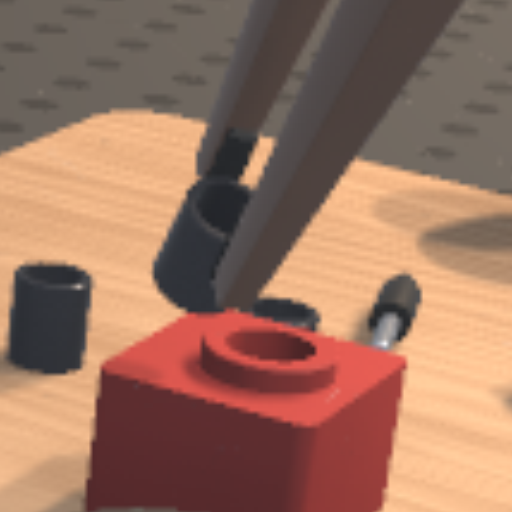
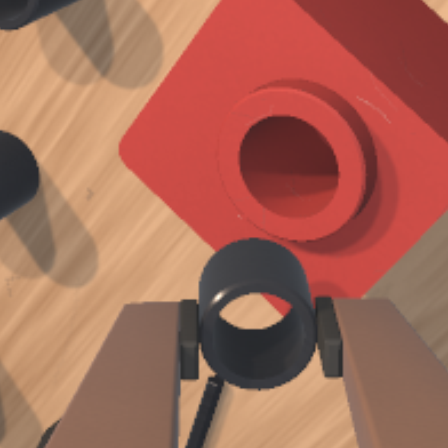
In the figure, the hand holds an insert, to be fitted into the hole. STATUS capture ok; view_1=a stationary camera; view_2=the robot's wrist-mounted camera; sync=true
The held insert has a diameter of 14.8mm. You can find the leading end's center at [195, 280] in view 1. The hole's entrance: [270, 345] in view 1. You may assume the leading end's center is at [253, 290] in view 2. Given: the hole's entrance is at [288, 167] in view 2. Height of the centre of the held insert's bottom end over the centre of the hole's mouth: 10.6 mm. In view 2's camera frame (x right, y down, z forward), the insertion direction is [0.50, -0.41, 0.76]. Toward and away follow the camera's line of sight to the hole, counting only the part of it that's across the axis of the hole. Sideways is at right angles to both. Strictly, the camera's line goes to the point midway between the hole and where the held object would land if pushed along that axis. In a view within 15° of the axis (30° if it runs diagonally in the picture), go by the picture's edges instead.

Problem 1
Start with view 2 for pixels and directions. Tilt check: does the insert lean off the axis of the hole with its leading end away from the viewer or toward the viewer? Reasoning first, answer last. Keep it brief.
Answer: Leading end at [253, 290]
10 mm back along its center line: [256, 316]
If it were straight, that would be at [219, 321]
The difference has a component of 25.3 px toward the viewer
At about 6.07 px/mm, that's 25.3 / 6.07 = 4.2 mm
Its tail end leans asin(4.2 / 10) = 25° that way, so its leading end points away from the viewer
=> Away
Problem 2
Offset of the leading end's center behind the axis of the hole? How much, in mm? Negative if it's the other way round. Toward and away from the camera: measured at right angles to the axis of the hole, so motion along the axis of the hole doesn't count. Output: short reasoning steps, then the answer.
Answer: View 2: leading end at [253, 290], hole at [288, 167]
View 1: leading end at [195, 280], hole at [270, 345]
Let g be the gap along the axis, d the offset away from view 2's camera, and s the offset downward in view 2
s ≈ 9.5 mm
In view 2 it looks 14.0 mm out along the axis: 0.54 g + 0.84 d - 0.04 s = 14.0
In view 1 it looks 8.8 mm out along the axis: 0.94 g + 0.16 d - 0.3 s = 8.8
Solving: g = 10.6 mm, d = 10.3 mm
=> 10.3
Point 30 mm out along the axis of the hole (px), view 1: [295, 171]
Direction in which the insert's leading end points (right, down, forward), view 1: [-0.24, 0.58, 0.78]
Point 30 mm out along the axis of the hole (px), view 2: [182, 253]
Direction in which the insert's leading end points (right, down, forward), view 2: [0.04, -0.34, 0.94]
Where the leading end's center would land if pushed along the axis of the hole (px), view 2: [286, 259]
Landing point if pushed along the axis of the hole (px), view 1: [187, 341]
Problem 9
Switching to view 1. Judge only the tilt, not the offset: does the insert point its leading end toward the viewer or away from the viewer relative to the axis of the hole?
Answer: Away
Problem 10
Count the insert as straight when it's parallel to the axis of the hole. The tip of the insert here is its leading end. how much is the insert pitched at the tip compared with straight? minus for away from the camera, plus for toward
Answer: -26°
